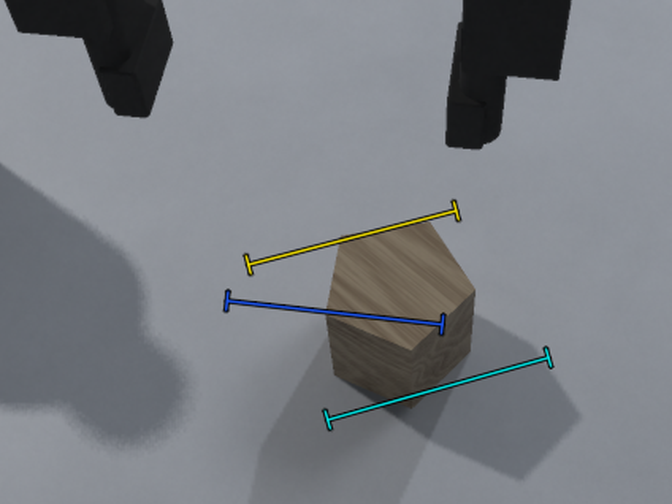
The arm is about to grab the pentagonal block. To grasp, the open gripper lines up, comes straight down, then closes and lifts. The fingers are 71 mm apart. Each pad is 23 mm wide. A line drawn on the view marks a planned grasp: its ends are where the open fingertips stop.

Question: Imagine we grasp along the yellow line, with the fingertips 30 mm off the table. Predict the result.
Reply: It's held firmly, and lifts cleanly.
